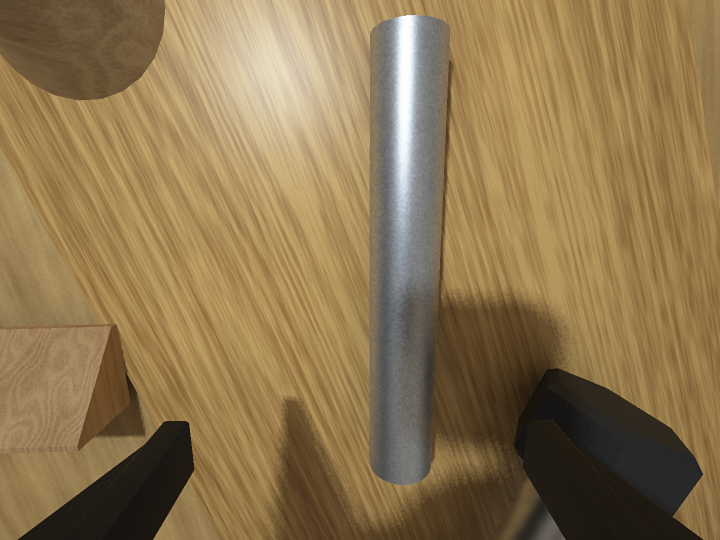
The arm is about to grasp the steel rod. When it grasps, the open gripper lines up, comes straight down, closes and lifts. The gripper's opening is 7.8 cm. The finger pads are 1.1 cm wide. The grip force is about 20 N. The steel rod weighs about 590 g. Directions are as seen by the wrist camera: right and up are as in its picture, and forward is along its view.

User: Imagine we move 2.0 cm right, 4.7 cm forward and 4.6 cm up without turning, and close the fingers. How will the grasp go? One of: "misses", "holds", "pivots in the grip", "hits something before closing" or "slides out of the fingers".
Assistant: holds

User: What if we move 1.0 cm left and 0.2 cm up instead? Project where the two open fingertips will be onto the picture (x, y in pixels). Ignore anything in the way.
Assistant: (149, 437) and (481, 436)

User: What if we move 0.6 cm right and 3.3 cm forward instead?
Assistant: (259, 395) and (496, 394)

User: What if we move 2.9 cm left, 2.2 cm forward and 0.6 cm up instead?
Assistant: (130, 387) and (393, 386)

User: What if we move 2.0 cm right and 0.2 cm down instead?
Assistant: (278, 455) and (609, 454)

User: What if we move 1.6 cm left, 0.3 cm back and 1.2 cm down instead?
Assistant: (117, 506) and (462, 504)
